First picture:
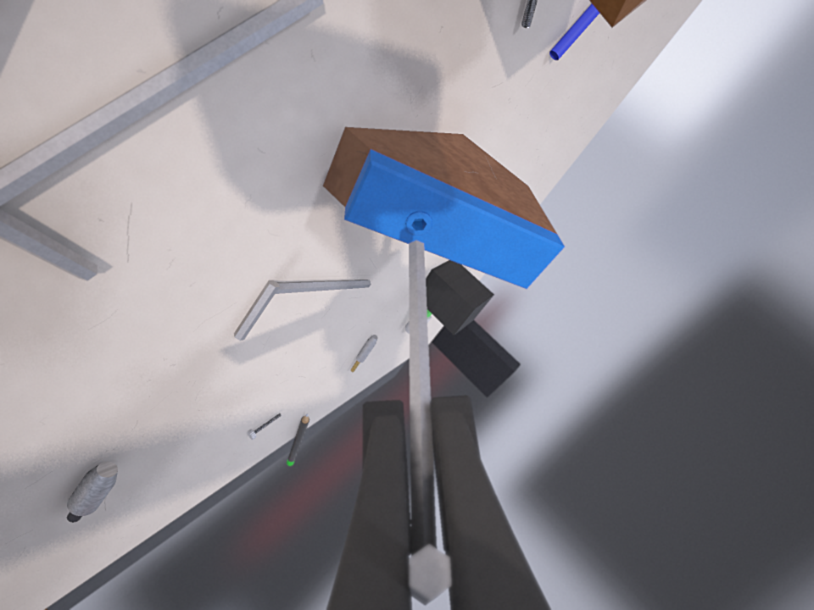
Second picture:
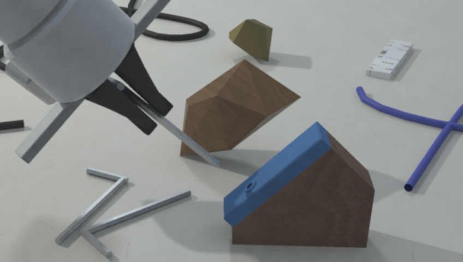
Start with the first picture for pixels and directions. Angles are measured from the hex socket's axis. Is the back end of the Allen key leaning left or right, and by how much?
Left, 4°

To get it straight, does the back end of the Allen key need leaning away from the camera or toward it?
Toward the camera

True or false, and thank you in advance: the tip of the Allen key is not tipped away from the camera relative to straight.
True

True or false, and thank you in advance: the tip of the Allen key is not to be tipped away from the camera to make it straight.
False

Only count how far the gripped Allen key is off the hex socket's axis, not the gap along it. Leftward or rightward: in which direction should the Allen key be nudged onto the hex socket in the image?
Rightward

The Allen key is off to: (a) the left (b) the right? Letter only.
a

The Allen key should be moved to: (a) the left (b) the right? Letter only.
b

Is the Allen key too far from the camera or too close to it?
Too close to the camera, by 7 mm.

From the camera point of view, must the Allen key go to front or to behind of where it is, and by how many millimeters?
To behind, 7 mm
